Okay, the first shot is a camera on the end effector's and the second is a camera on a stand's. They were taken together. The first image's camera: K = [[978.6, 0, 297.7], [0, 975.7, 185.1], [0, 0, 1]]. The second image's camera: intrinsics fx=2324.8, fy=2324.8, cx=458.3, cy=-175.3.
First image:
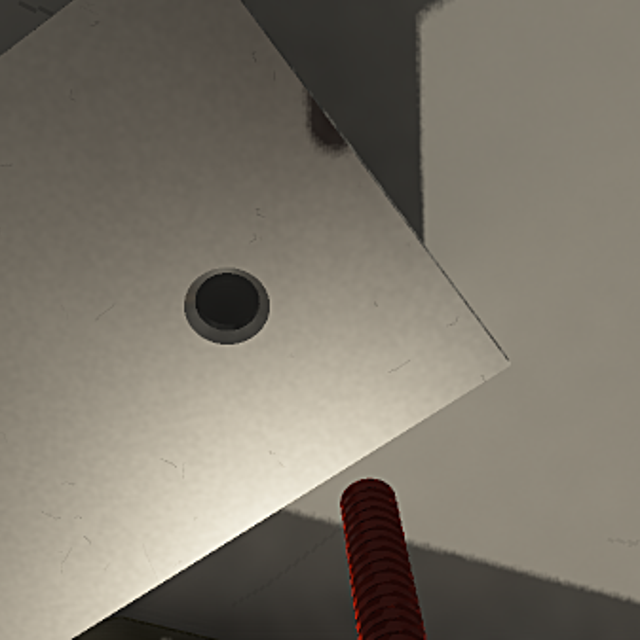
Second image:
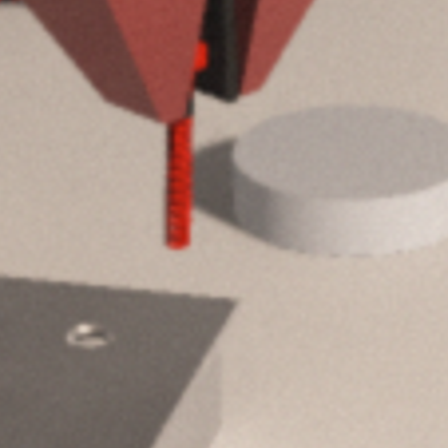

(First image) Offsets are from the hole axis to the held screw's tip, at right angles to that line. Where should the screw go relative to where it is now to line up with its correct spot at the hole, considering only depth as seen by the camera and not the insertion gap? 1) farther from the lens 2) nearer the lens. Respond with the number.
2
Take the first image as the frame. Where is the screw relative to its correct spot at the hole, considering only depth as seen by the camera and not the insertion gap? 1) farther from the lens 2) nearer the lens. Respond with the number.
1
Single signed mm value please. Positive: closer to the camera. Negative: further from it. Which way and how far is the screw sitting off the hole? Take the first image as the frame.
-8.4
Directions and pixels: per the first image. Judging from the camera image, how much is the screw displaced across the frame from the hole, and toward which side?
9.6 mm toward the right
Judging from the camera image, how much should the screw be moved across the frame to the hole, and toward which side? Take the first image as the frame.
9.6 mm toward the left
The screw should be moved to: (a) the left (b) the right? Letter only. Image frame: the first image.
a
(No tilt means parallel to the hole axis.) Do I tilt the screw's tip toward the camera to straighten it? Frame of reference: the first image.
No.
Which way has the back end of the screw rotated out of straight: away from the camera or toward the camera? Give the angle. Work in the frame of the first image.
Away from the camera, 2°
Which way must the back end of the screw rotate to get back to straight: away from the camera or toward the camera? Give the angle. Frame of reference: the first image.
Toward the camera, 2°
